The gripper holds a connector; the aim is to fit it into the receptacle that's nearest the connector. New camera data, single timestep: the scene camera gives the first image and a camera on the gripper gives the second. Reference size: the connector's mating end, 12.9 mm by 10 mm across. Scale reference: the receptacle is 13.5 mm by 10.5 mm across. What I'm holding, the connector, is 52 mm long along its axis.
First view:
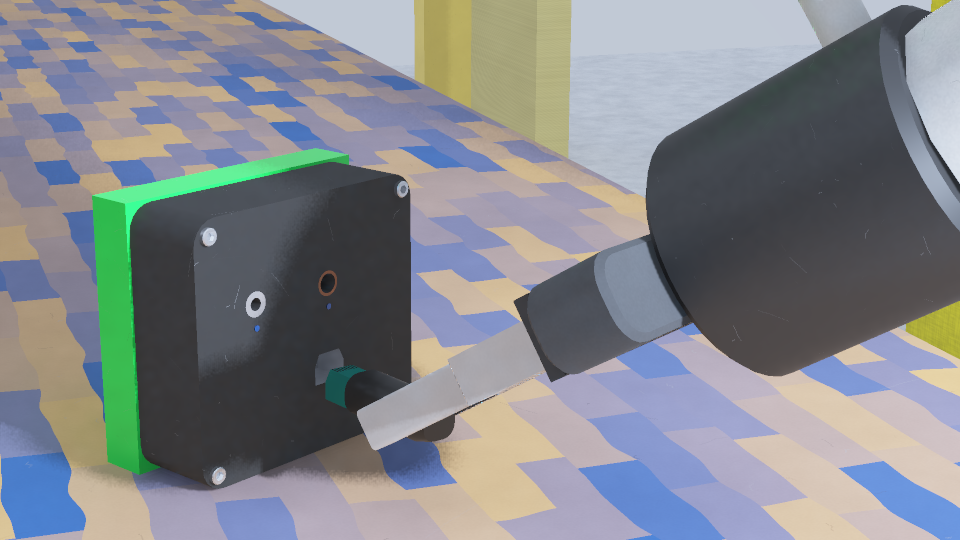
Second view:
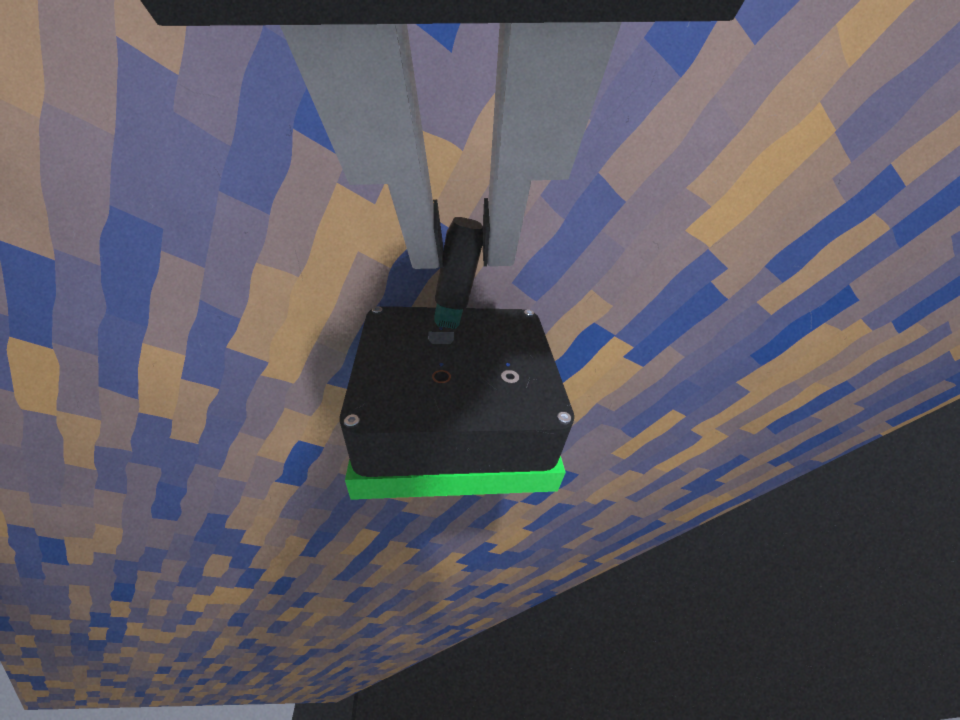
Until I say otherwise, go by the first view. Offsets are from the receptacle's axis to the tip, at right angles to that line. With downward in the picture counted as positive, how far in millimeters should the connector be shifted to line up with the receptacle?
-3.6 mm

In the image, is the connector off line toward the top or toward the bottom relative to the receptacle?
Toward the bottom

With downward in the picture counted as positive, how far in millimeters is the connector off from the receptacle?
+3.6 mm

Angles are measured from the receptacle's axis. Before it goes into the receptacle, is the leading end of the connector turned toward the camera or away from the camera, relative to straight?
away

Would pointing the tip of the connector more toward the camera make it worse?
No

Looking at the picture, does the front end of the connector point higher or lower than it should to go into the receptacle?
higher

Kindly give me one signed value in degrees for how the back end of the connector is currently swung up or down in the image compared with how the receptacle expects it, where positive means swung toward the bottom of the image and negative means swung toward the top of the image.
+4°

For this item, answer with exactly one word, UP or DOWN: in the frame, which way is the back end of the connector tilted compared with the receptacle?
DOWN

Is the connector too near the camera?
Yes
